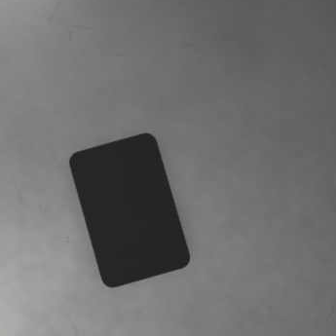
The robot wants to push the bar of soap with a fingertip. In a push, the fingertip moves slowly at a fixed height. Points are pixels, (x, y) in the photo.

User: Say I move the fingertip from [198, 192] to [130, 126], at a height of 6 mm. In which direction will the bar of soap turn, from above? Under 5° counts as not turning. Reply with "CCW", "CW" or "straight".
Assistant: CCW
